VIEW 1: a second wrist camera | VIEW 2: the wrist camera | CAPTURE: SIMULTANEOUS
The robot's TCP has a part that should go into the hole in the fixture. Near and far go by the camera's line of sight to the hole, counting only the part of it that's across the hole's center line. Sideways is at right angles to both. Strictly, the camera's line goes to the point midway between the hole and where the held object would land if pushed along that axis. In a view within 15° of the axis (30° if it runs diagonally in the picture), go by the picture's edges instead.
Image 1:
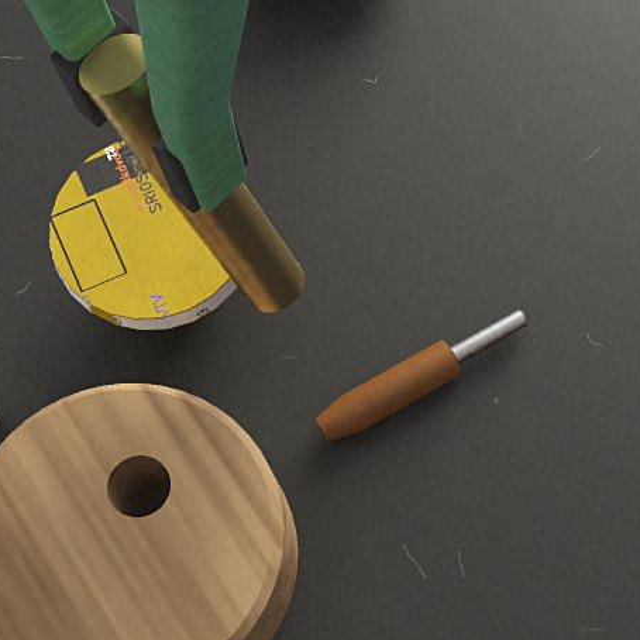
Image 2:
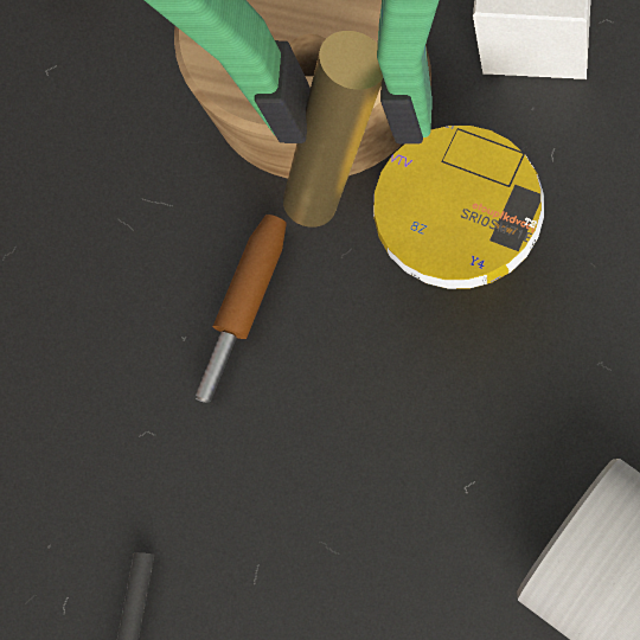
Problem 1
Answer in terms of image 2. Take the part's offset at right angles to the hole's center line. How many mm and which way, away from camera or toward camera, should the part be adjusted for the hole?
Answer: 40.8 mm away from the camera.

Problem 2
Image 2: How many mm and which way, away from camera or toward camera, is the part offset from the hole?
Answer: 40.8 mm toward the camera.

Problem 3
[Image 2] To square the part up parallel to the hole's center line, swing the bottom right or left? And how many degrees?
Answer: right, 19°

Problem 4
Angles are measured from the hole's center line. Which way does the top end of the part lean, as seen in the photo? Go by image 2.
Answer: Right
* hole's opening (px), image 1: [138, 486]
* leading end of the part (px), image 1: [275, 285]
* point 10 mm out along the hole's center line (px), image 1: [126, 474]
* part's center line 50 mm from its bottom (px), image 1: [146, 108]
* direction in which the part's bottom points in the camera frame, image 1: [0.26, 0.46, 0.85]
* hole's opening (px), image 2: [309, 55]
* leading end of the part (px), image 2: [309, 203]
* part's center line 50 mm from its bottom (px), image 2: [344, 88]
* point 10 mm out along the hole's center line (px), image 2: [298, 32]
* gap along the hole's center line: 10.3 mm
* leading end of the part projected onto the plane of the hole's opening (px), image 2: [320, 221]
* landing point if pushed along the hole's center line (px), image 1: [282, 305]
